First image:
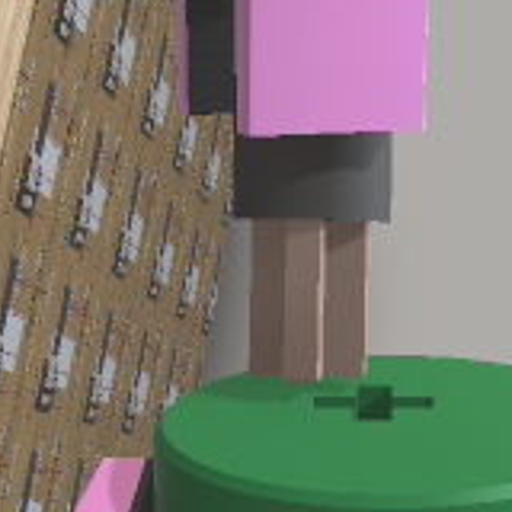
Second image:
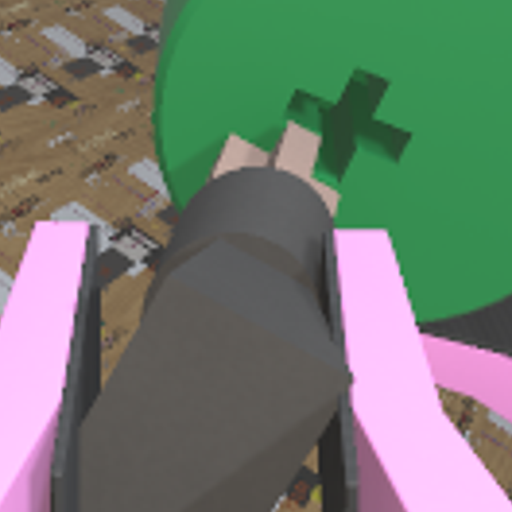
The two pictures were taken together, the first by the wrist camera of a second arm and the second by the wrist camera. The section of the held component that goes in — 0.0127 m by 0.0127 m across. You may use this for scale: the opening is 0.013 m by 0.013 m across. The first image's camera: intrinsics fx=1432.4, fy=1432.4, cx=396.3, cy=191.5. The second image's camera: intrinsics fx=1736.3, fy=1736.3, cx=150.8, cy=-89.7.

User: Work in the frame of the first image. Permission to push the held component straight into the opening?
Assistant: No. Swing the held component's rear end 10.0 degrees toward the viewer, pivoting on its leading end. Roll it 4.1 degrees anticlockwise, as seen from its rear end. Move the held component 7.1 mm to the right and 4.9 mm toward the viewer. Then slide it straight in.

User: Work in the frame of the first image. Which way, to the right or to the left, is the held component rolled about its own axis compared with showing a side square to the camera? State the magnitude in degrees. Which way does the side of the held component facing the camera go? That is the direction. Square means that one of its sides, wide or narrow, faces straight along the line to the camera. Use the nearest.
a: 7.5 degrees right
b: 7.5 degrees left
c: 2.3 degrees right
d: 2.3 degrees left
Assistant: b

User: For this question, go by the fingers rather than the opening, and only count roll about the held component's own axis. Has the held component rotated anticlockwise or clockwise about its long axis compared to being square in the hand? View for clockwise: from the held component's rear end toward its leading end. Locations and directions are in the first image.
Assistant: Clockwise
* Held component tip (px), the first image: (308, 375)
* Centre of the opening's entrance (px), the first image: (373, 402)
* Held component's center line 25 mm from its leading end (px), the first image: (312, 149)
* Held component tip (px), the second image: (277, 176)
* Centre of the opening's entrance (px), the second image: (346, 126)
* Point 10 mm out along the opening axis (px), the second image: (352, 174)
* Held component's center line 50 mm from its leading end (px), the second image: (190, 442)
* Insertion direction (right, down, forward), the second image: [0.05, -0.34, 0.94]
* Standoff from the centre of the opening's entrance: 1.6 mm
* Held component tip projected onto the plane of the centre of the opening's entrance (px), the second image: (277, 168)
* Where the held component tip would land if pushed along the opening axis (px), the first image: (308, 389)

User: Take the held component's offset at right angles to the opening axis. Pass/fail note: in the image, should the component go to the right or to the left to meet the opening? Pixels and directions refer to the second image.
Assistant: To the right

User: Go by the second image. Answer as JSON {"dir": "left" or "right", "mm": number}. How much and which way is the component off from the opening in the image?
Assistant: {"dir": "left", "mm": 7.5}

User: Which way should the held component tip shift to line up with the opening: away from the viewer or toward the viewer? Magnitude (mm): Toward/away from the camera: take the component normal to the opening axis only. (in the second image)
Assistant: Toward, 4.2 mm

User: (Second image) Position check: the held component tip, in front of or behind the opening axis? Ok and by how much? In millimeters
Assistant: Behind, 4.2 mm
